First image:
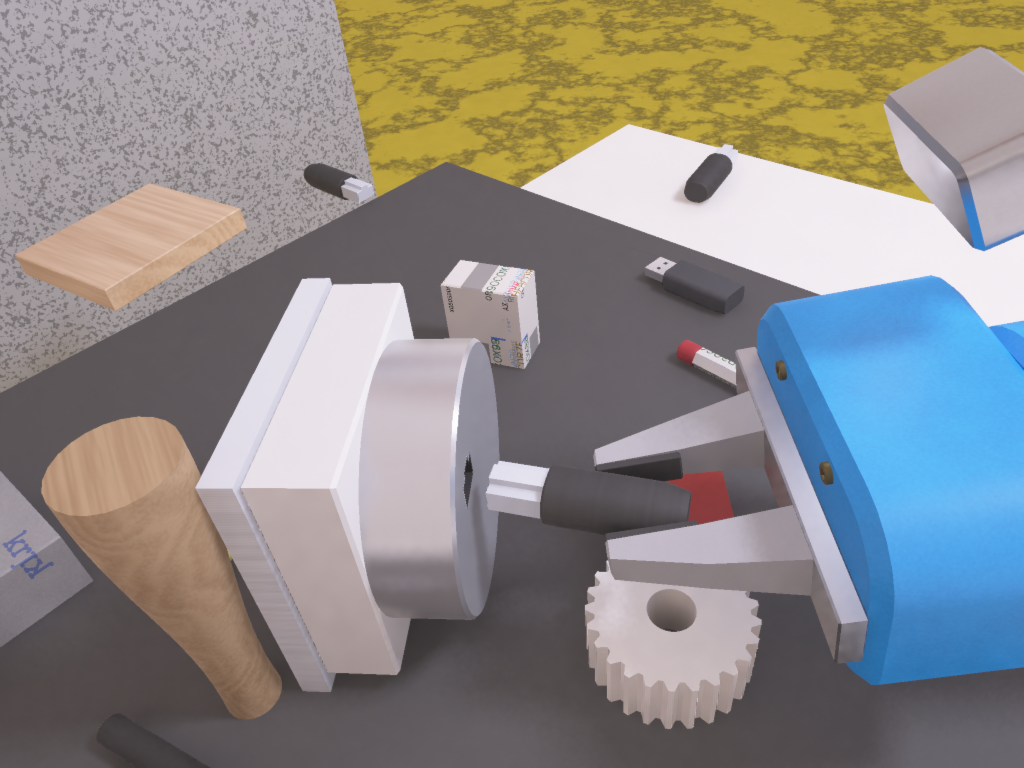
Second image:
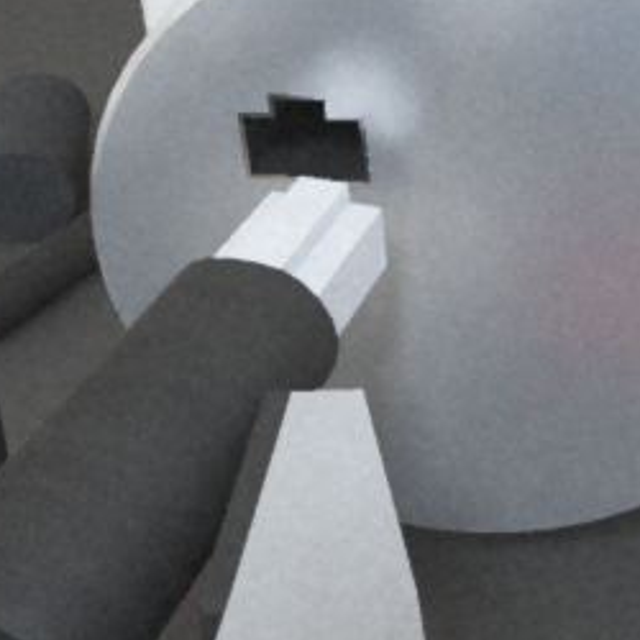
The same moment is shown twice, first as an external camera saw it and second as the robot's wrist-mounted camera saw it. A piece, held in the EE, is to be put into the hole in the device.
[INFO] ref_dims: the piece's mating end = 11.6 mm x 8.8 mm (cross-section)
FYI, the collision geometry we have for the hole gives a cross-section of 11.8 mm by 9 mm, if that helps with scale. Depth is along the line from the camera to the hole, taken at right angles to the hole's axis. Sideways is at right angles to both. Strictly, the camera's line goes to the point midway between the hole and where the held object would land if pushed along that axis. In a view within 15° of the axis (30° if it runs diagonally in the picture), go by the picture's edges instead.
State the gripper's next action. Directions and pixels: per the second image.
Swing the piece's back end 11° right and 5° to the near side, pivoting on its tip. Shift the piece 5.5 mm left and 3.5 mm to the near side. Then slide it straight in.
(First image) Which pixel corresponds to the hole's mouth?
(468, 480)
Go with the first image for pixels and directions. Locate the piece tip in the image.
(493, 484)
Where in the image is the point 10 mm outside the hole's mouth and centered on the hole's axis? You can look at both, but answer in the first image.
(506, 480)
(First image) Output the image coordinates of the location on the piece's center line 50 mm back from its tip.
(683, 516)
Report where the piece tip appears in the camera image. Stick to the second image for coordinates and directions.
(330, 226)
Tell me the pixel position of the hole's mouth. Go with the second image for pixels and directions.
(304, 147)
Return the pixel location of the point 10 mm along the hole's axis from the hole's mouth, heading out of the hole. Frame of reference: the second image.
(277, 202)
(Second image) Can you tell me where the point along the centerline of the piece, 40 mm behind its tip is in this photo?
(85, 540)
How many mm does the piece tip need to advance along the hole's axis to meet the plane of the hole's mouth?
5.6 mm
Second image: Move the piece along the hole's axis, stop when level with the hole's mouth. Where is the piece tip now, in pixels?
(343, 195)
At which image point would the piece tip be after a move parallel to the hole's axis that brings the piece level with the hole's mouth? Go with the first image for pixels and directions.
(472, 484)
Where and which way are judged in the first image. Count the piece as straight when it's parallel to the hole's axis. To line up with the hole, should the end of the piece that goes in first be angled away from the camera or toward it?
toward
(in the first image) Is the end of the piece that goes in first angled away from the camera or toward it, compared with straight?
away
